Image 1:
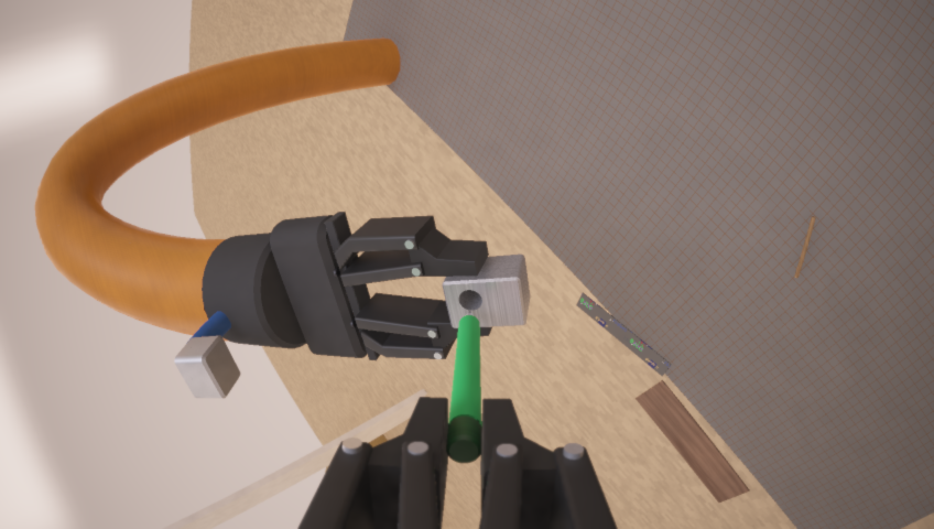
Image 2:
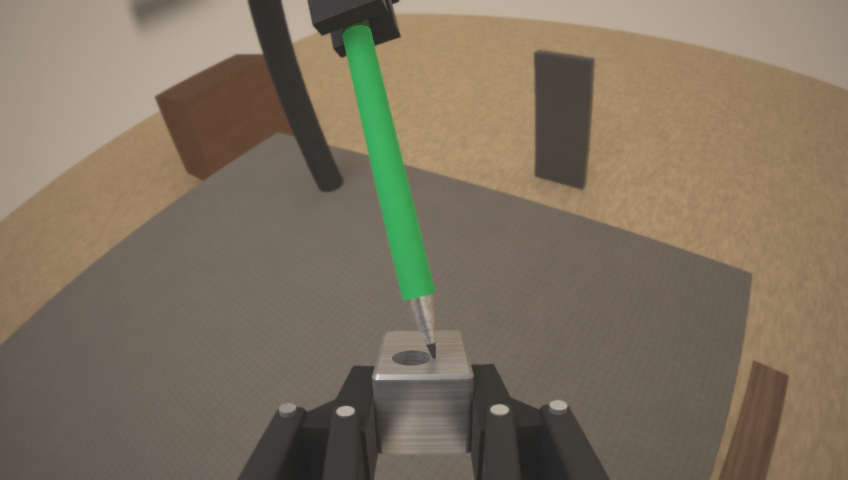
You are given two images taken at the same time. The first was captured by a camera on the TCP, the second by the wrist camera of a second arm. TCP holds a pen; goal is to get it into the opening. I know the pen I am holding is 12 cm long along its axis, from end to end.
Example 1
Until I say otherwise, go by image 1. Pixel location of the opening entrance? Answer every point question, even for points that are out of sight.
(470, 300)
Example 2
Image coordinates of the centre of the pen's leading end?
(469, 312)
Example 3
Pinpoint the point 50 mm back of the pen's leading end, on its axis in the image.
(468, 351)
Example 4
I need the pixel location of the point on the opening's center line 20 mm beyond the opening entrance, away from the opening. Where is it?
(462, 323)
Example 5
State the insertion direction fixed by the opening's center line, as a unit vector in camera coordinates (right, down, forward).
[0.20, -0.45, 0.87]
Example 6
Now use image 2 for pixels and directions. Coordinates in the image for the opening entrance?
(411, 357)
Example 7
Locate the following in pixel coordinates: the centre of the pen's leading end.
(434, 358)
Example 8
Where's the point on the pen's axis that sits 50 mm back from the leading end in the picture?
(394, 193)
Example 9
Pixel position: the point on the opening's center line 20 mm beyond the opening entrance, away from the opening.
(410, 292)
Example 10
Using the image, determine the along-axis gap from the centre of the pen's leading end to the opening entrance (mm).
0.3 mm
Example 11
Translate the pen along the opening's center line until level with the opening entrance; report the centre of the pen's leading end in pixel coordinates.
(434, 359)
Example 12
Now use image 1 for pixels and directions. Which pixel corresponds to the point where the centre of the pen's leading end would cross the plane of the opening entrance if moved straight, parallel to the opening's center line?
(469, 311)
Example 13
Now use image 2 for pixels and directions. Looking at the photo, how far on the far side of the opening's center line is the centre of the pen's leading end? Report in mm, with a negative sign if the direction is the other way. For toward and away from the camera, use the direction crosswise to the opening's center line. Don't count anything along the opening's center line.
-1.6
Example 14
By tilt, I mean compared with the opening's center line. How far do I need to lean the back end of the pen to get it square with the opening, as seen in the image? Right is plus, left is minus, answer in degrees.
12.7°
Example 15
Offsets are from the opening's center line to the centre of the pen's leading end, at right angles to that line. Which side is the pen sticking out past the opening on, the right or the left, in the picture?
right
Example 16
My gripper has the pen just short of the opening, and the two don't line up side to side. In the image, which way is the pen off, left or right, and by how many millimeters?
Right, 6.6 mm
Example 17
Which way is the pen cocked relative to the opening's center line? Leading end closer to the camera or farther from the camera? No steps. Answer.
Closer
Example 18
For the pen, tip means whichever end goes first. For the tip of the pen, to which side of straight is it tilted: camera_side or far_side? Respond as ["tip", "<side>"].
["tip", "camera_side"]
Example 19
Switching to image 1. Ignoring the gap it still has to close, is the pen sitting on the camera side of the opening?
No
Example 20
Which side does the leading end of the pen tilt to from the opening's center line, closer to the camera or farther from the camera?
Farther
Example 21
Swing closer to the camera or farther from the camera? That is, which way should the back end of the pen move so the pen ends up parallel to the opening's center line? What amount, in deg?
Farther, 17.2 degrees
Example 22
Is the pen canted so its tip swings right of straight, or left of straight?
Left
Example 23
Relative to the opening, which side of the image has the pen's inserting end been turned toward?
Left
